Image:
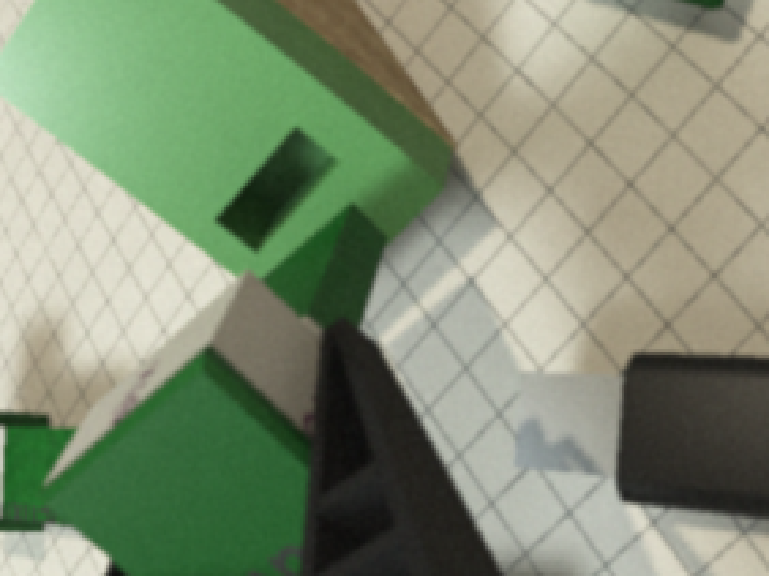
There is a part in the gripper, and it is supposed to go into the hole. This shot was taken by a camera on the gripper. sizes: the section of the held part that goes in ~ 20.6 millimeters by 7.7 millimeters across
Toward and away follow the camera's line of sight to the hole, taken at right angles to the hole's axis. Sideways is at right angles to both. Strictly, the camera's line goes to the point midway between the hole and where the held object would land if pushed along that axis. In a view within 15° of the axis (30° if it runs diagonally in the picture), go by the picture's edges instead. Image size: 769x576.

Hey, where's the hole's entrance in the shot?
[275, 191]
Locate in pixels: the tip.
[322, 258]
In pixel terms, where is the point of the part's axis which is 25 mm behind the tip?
[289, 339]
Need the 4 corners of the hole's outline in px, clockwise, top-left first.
[295, 125], [340, 162], [256, 254], [213, 220]
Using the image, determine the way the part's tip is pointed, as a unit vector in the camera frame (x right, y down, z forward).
[0.23, -0.59, 0.78]
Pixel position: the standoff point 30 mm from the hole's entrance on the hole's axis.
[231, 274]
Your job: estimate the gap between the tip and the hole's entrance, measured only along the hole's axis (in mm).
9.9
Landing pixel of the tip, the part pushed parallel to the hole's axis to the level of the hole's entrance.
[332, 232]
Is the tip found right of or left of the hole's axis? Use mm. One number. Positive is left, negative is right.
-10.9
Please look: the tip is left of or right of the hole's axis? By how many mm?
10.9 mm right
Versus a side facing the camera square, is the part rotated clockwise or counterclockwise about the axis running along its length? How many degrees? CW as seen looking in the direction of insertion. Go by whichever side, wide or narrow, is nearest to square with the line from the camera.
25 degrees clockwise
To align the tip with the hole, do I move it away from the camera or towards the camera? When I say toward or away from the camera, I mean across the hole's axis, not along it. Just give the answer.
Towards
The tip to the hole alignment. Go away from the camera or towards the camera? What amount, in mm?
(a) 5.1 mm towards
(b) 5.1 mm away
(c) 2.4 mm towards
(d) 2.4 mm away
c
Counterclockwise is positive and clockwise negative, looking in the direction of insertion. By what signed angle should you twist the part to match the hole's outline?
+6°
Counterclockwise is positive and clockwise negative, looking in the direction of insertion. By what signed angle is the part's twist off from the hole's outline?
-6°
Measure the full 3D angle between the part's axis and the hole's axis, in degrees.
1
